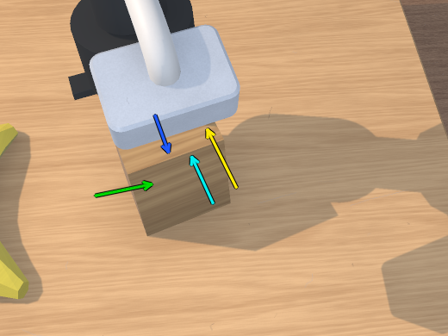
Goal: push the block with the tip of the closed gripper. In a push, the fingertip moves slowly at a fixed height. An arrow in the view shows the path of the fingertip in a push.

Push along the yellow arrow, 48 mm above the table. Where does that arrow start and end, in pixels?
From [236, 187] to [207, 129]

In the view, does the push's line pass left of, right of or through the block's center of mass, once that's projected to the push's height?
Right of it

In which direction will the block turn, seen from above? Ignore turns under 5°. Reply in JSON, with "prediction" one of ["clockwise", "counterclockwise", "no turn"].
{"prediction": "counterclockwise"}
